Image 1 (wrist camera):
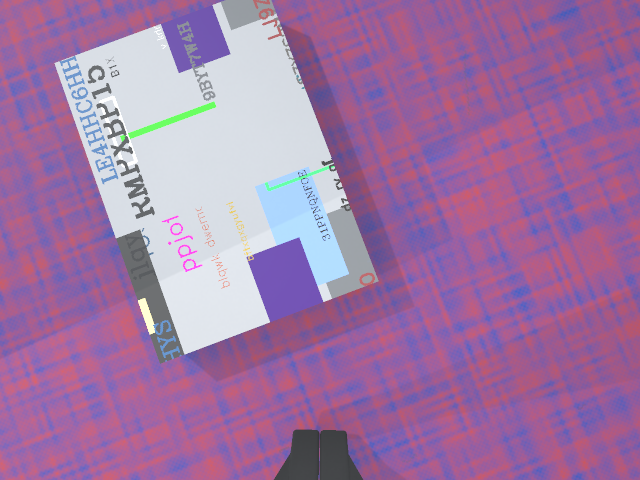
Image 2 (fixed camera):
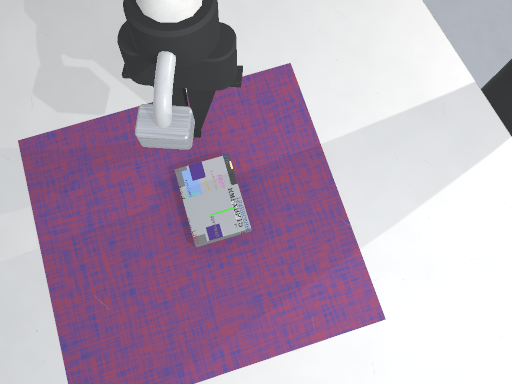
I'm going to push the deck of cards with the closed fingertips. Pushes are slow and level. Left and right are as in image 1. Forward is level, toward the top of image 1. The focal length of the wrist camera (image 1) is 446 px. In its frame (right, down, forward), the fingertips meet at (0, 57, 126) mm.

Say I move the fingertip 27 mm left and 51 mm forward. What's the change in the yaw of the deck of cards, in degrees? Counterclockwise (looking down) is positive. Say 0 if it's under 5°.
-11

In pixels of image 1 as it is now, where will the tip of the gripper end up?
(225, 260)

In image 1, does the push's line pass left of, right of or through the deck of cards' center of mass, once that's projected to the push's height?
Left of it
